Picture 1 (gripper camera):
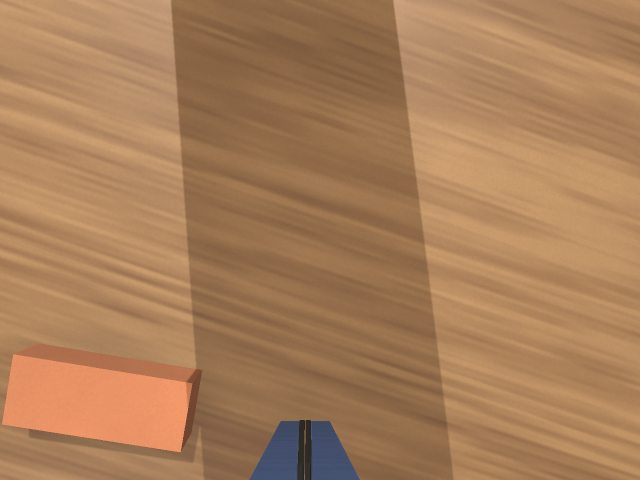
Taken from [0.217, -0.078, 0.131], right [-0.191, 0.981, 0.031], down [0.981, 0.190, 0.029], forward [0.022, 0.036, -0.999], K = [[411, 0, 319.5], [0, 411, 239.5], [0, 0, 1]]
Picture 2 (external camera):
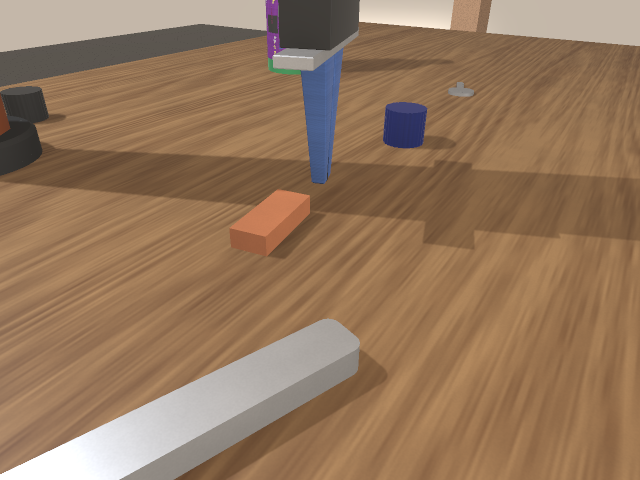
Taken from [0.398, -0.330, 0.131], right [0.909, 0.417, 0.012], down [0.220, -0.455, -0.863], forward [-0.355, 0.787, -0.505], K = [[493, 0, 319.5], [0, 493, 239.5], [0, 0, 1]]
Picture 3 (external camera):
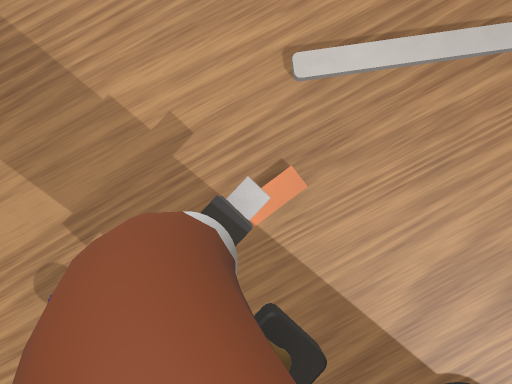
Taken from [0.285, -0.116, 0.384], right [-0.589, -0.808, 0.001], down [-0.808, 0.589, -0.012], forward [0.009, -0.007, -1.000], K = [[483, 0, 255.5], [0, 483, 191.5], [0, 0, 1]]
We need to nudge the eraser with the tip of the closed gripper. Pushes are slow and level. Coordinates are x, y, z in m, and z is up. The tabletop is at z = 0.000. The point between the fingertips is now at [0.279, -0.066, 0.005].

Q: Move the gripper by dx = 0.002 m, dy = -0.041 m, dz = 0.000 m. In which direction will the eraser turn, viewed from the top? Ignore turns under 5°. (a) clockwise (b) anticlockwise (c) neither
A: c
